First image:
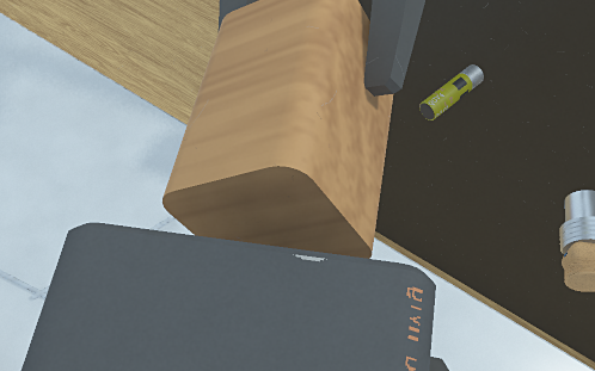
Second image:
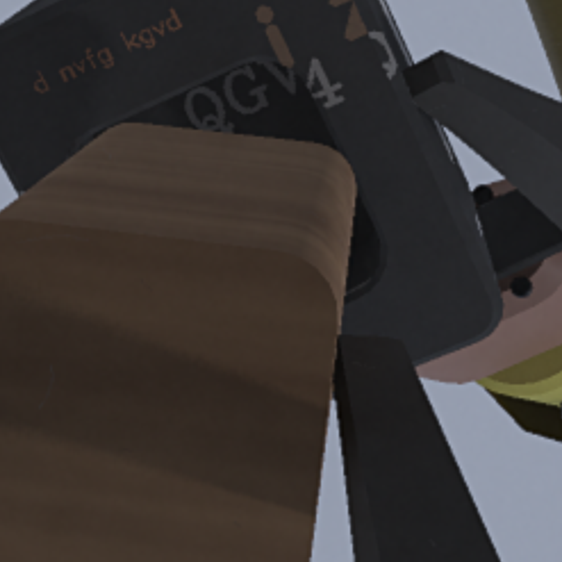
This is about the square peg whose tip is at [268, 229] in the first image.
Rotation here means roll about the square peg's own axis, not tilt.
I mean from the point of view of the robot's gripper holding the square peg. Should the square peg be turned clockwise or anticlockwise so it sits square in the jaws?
anticlockwise

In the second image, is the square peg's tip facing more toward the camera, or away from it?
away

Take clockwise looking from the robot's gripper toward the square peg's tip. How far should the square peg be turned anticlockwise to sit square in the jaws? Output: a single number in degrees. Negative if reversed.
2
